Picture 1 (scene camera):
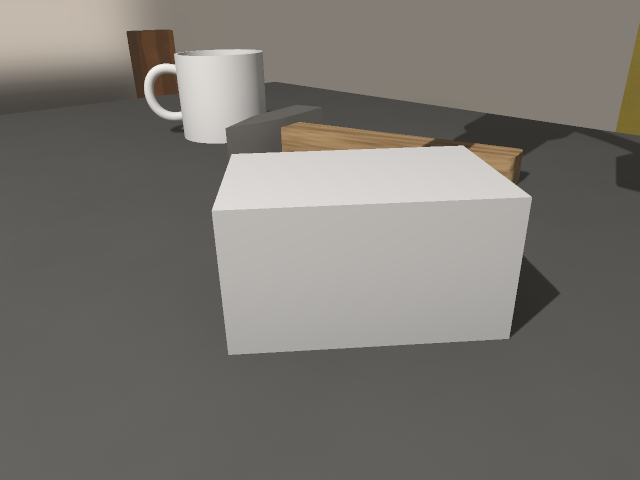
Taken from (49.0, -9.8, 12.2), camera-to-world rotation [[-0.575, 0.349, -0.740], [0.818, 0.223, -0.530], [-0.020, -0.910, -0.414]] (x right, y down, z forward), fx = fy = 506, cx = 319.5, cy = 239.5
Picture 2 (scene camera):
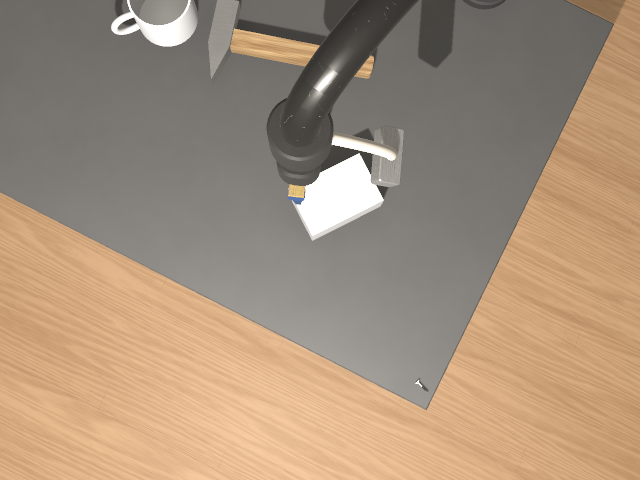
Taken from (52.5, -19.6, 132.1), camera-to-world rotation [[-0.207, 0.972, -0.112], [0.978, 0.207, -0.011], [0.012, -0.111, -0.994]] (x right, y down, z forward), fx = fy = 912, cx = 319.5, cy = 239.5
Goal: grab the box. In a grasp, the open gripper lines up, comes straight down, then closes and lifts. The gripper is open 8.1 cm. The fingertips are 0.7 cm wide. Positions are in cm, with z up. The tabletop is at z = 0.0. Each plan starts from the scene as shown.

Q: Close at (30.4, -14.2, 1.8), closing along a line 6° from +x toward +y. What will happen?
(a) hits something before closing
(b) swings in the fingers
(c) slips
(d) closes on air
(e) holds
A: c

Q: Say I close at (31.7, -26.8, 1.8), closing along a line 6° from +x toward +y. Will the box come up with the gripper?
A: No
